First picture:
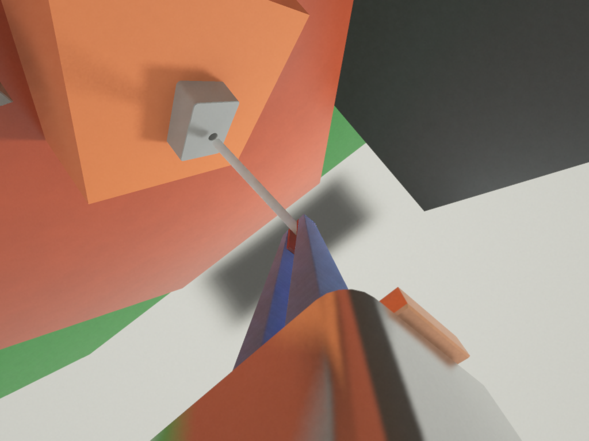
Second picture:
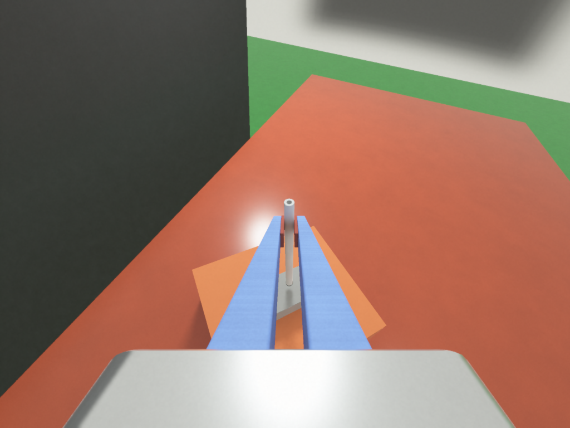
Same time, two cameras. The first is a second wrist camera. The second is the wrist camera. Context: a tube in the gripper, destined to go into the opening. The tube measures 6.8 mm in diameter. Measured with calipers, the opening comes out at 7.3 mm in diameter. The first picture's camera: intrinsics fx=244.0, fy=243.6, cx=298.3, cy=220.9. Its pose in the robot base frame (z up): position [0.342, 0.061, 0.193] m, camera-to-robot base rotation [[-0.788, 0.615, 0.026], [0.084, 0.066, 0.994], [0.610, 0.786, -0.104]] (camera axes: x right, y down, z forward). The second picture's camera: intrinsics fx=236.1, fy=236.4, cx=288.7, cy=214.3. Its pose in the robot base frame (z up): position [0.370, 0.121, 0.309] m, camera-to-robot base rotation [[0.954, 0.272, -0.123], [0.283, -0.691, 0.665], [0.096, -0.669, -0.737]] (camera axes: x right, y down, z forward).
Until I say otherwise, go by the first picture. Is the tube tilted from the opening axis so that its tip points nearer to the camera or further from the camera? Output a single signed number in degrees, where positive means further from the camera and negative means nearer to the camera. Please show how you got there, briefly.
If it were straight, the tube would be seen about 59° from end-on
It's seen about 57° from end-on
Its back end leans 59 - 57 = 2° nearer to the camera, so its tip points further from the camera
Answer: 2

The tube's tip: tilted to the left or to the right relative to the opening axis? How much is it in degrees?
5° left

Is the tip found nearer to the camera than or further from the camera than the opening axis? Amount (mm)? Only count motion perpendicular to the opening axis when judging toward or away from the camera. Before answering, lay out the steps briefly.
The first picture: tip at (216, 142), opening at (213, 137)
The second picture: tip at (289, 282), opening at (289, 282)
Let g be the gap along the axis, d the offset away from the first picture's camera, and s the offset to the right in the first picture
s ≈ -0.5 mm
In the first picture it looks 4.0 mm out along the axis: 0.85 g + 0.53 d = 4.0
In the second picture it looks 0.1 mm out along the axis: 0.45 g + 0.88 d + 0.17 s = 0.1
Solving: g = 6.7 mm, d = -3.2 mm
Answer: 3.2 mm nearer
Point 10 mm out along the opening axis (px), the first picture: (220, 147)
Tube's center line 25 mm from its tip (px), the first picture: (237, 165)
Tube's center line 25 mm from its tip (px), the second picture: (289, 270)
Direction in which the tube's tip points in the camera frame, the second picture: [0.00, 0.67, 0.74]
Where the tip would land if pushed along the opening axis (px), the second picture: (288, 285)
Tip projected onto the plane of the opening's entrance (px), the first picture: (211, 135)

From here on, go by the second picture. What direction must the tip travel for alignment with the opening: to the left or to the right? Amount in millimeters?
0.1 mm right
